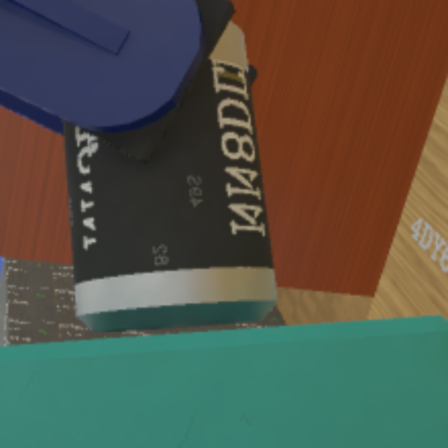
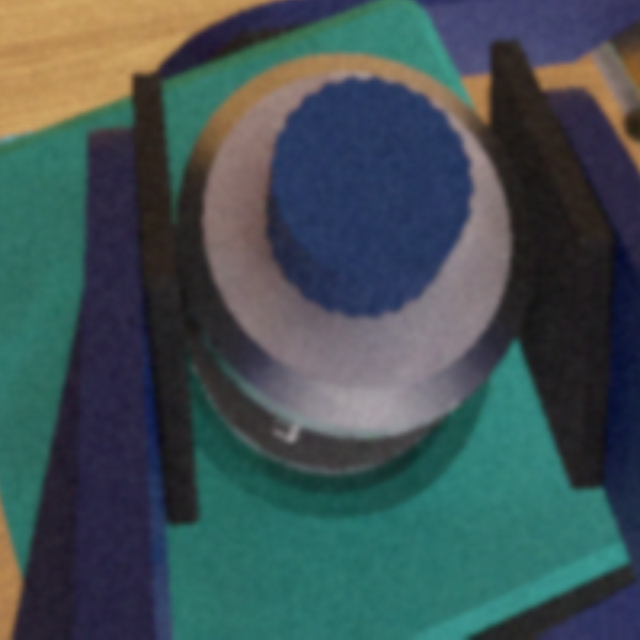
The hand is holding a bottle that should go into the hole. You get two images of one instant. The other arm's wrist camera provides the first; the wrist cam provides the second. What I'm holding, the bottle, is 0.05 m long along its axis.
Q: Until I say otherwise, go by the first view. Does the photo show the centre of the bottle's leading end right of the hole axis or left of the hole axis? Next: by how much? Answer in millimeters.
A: 0.4 mm right
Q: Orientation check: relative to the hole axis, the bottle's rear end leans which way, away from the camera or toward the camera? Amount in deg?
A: 0°
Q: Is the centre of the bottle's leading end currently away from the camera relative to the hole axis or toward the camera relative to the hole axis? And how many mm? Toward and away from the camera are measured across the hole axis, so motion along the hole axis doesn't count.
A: 0.1 mm away
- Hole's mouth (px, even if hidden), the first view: [176, 336]
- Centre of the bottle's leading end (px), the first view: [177, 326]
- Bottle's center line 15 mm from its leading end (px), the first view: [165, 205]
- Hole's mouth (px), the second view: [322, 325]
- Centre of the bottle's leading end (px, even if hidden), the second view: [320, 319]
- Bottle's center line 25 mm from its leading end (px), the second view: [341, 261]
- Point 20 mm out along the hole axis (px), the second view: [338, 282]
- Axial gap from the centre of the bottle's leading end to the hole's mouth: 1.2 mm
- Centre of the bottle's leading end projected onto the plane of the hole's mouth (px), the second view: [320, 321]
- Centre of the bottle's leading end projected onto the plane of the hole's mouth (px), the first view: [178, 336]
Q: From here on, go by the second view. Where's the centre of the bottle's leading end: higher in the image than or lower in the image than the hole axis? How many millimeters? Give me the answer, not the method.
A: 0.3 mm higher
